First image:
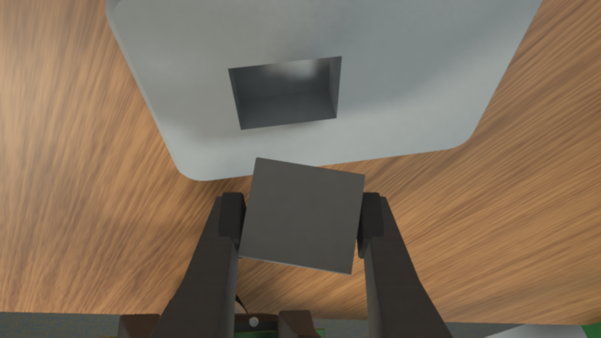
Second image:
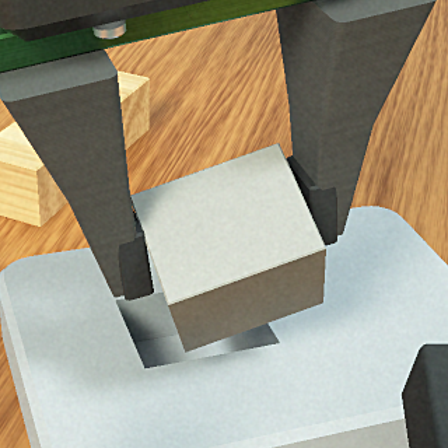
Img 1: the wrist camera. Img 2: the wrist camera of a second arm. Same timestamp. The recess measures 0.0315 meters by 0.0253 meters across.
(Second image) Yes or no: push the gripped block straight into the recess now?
No. Swing the gripped block's rear end 7 degrees to the right and 31 degrees away from the viewer, pivoting on its leading end. Shift the gripped block 8 mm to the left and 10 mm away from the viewer. Then push it straight in.
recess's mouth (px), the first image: (287, 95)
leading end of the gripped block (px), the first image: (309, 171)
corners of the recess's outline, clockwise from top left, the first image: (227, 68), (342, 55), (336, 118), (240, 130)
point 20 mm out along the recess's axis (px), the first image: (296, 147)
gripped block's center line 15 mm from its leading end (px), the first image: (301, 222)
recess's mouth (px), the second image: (195, 321)
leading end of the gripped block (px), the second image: (235, 278)
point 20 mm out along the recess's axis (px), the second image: (199, 248)
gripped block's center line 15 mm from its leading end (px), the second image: (229, 248)
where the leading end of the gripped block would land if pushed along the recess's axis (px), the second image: (229, 352)
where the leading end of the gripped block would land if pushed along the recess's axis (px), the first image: (300, 122)
